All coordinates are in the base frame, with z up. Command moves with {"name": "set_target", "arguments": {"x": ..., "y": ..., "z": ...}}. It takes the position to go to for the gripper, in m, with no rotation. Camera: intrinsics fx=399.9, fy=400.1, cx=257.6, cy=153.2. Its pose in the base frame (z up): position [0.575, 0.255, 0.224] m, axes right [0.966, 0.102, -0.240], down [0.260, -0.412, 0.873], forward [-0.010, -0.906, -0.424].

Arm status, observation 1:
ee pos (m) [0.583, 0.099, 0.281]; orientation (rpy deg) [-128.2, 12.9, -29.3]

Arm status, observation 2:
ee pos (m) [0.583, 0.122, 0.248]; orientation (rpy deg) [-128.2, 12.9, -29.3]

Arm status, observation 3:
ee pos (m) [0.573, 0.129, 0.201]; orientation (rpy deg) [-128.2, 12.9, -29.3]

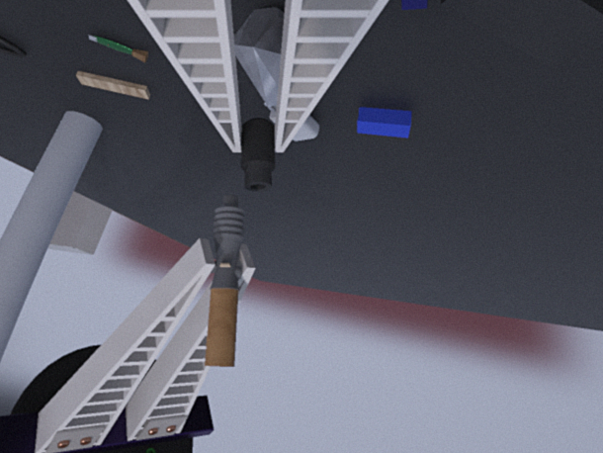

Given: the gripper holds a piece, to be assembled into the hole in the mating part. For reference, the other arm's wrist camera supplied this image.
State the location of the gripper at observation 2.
[0.583, 0.122, 0.248]
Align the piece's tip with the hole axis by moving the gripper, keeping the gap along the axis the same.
{"name": "set_target", "arguments": {"x": 0.583, "y": 0.124, "z": 0.199}}
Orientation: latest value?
[-128.2, 12.9, -29.3]
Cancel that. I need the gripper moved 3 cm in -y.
{"name": "set_target", "arguments": {"x": 0.573, "y": 0.099, "z": 0.201}}
